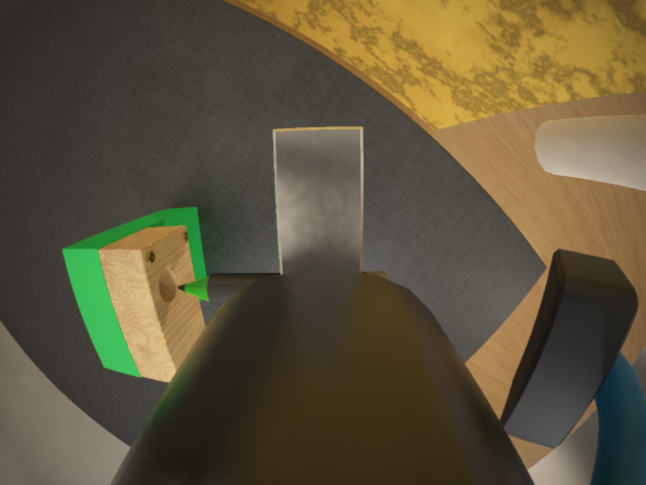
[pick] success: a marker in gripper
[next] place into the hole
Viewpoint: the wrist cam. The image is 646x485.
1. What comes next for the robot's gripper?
It's lined up and straight, so guide it straight in.
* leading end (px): (178, 287)
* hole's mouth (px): (168, 285)
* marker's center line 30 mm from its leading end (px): (230, 289)
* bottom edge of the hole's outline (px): (168, 302)
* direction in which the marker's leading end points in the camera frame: [-1.00, 0.02, 0.01]
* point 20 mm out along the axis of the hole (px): (200, 287)
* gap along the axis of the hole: 0.0070 m
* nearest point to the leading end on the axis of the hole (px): (179, 286)
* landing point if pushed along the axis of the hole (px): (167, 287)
